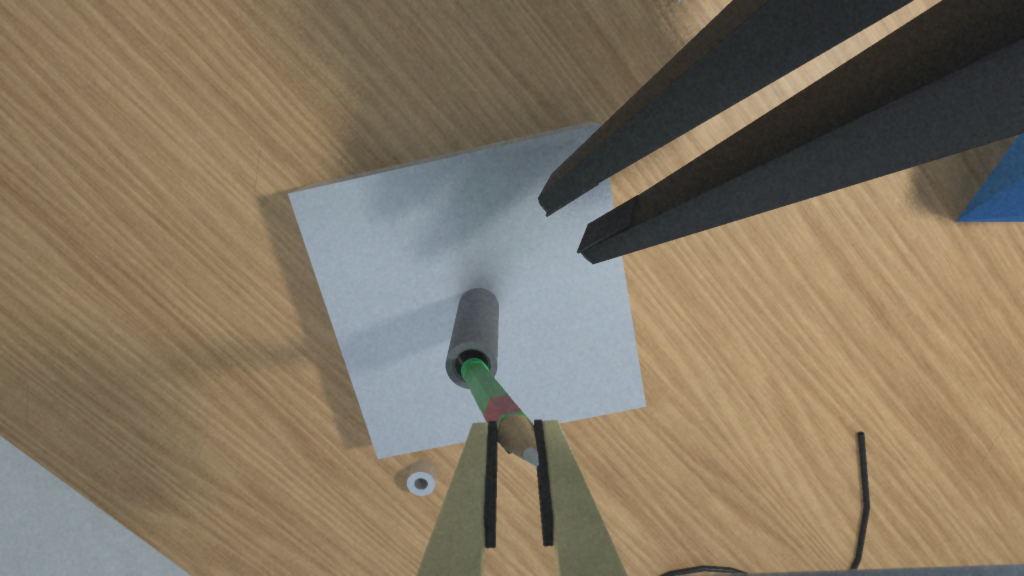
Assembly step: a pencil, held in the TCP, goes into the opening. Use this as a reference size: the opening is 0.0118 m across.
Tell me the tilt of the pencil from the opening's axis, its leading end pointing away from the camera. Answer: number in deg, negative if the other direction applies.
19

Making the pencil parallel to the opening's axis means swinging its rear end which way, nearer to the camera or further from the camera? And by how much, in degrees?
further, 19 degrees

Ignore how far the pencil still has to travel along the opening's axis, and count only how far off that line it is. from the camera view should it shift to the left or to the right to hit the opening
to the left

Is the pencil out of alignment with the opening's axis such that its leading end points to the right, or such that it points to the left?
left

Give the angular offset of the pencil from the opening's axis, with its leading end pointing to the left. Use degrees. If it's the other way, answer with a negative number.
7

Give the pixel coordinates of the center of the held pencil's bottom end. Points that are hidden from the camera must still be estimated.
(473, 370)

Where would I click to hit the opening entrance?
(471, 365)

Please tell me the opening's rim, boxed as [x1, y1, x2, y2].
[454, 350, 488, 380]

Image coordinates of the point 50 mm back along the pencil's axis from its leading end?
(492, 397)

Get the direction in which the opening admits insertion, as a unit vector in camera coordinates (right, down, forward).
[-0.01, -0.31, 0.95]

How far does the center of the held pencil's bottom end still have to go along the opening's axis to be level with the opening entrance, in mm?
1.3 mm

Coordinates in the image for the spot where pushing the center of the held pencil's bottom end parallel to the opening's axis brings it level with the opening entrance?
(473, 368)

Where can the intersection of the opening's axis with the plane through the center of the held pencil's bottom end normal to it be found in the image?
(471, 367)

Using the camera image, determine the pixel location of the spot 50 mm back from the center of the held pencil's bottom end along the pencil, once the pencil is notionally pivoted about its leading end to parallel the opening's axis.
(464, 452)
